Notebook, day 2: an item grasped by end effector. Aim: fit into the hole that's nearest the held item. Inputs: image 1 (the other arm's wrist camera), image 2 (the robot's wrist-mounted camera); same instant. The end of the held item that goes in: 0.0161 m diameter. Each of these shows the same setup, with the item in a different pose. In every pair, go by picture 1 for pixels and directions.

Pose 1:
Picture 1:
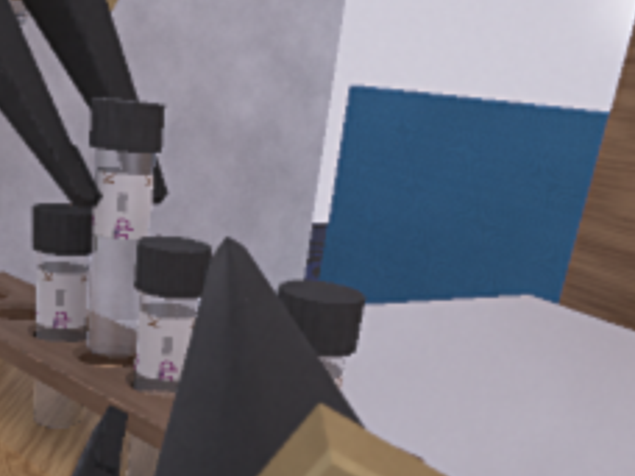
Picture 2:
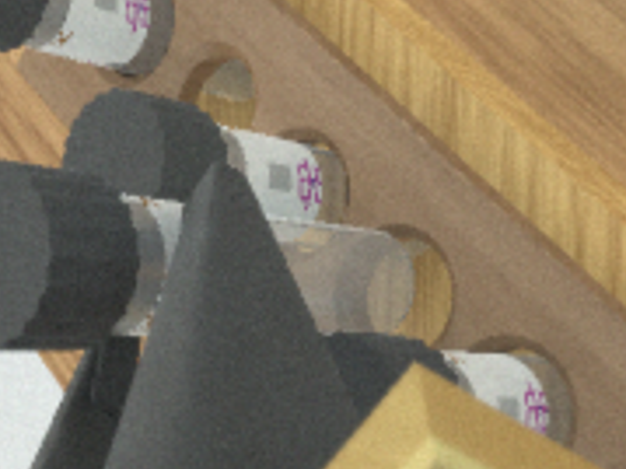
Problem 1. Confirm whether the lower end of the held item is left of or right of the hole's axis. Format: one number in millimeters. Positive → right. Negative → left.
+1.7
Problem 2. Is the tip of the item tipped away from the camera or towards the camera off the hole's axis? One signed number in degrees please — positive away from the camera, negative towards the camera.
-1
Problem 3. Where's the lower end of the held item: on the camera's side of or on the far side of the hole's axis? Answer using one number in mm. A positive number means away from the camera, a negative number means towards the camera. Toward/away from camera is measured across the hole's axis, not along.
-1.9
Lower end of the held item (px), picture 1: (114, 349)
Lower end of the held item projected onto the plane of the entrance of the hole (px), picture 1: (114, 357)

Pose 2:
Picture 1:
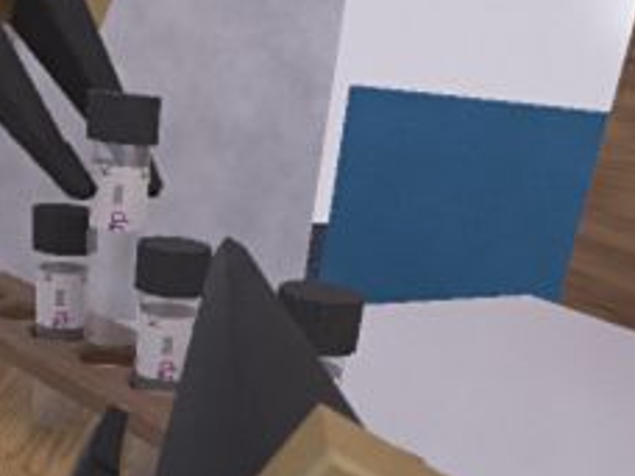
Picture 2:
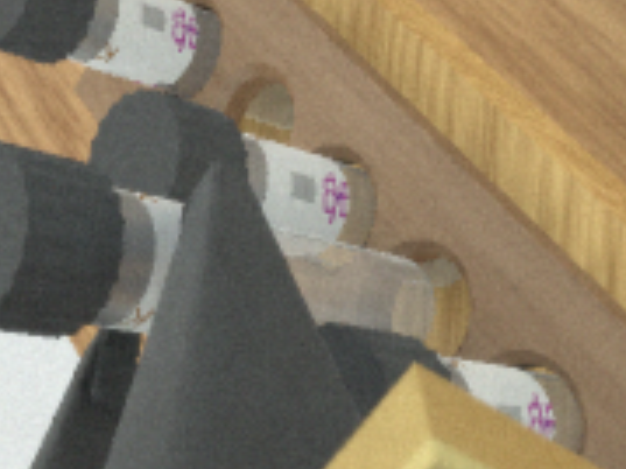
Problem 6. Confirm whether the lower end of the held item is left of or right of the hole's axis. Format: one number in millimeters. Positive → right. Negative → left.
+0.1
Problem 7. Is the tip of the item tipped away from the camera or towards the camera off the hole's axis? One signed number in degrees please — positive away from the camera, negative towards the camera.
0
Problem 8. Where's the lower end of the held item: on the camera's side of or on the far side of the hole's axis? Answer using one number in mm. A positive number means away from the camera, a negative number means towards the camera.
+0.7
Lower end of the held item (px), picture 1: (109, 340)
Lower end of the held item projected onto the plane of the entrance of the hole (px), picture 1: (108, 354)
